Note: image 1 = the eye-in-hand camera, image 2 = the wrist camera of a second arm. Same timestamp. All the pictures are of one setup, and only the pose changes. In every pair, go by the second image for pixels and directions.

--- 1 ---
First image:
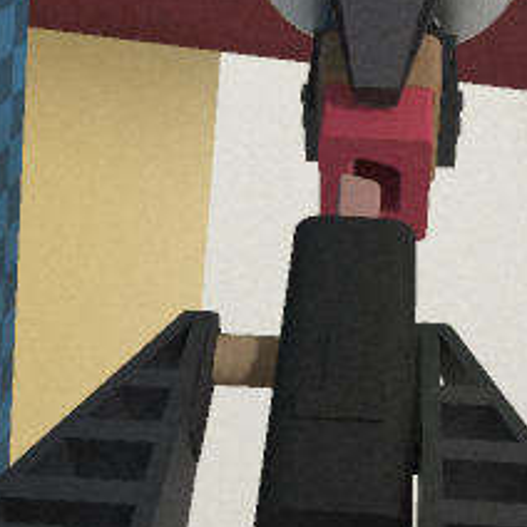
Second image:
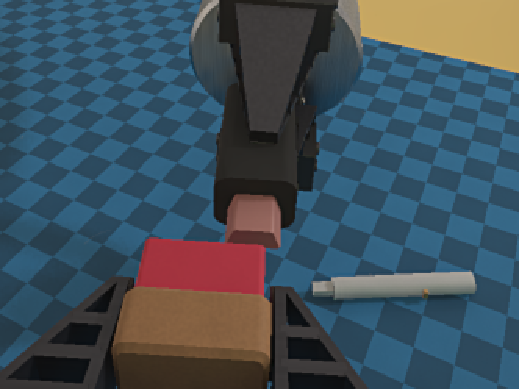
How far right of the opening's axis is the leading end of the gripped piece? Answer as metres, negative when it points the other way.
0.0100
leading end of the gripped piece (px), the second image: (252, 239)
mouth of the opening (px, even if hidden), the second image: (205, 269)
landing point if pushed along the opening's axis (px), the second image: (250, 277)

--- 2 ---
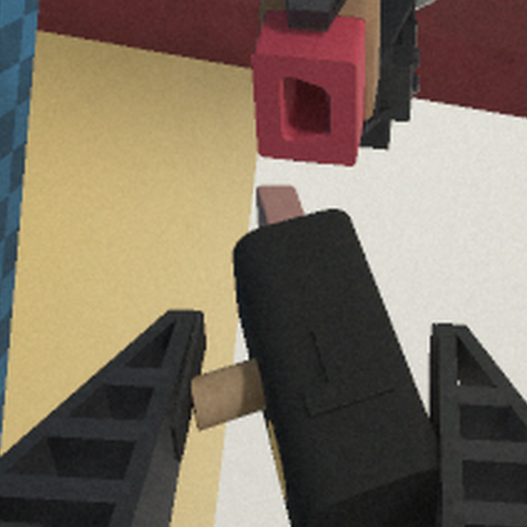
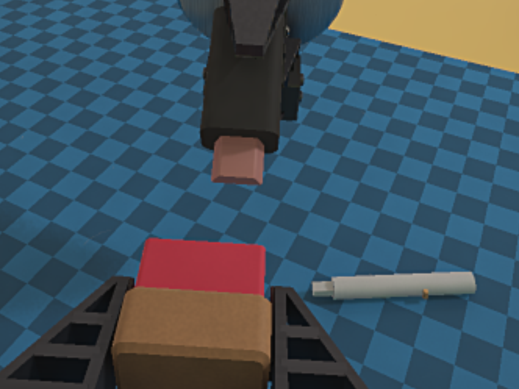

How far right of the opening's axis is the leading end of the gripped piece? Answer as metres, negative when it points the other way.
0.0050
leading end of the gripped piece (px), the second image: (236, 180)
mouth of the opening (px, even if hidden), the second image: (205, 269)
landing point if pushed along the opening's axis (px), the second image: (228, 269)

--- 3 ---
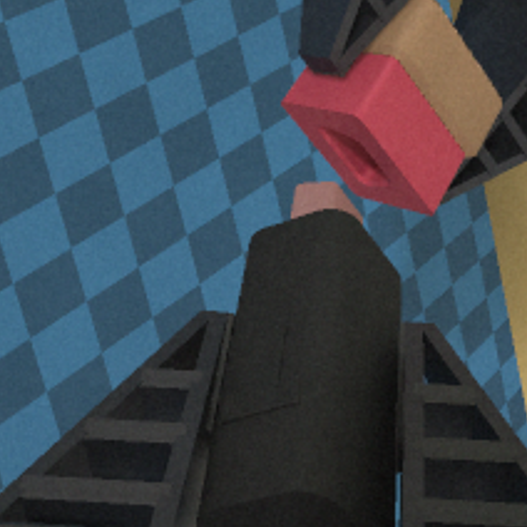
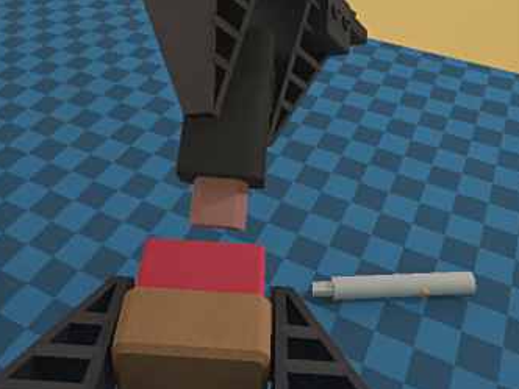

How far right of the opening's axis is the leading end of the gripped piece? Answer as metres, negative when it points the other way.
0.0012
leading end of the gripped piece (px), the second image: (215, 227)
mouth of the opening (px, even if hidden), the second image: (205, 269)
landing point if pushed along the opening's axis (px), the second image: (211, 262)

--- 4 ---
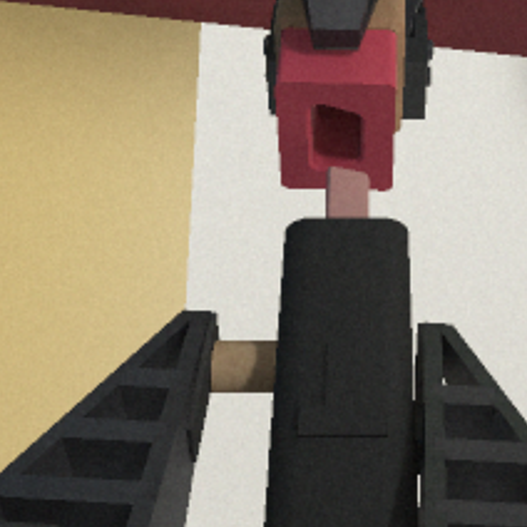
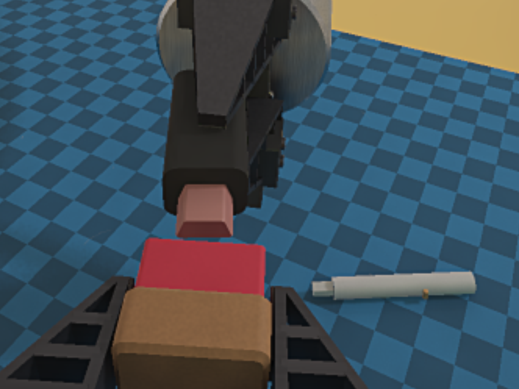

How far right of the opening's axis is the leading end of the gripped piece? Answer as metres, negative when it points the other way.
-0.0014
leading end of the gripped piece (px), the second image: (204, 229)
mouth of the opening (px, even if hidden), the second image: (205, 269)
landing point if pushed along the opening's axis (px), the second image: (199, 262)

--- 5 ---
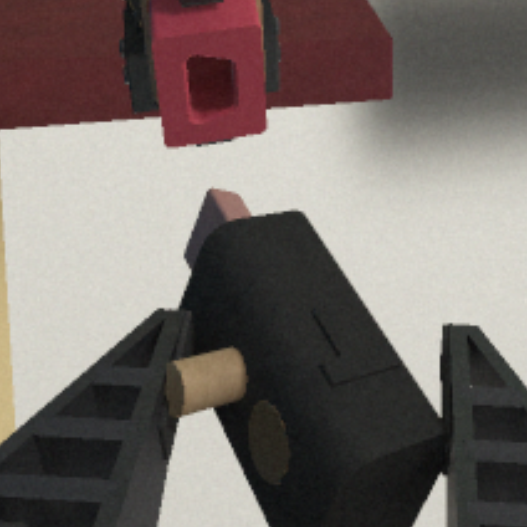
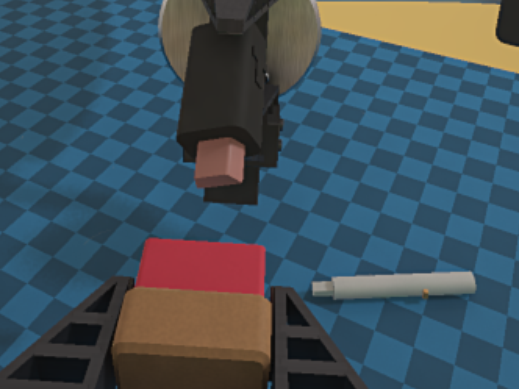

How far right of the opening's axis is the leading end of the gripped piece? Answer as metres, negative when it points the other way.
-0.0003
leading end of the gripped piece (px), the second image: (215, 181)
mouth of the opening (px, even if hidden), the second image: (205, 269)
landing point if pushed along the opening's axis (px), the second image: (202, 276)
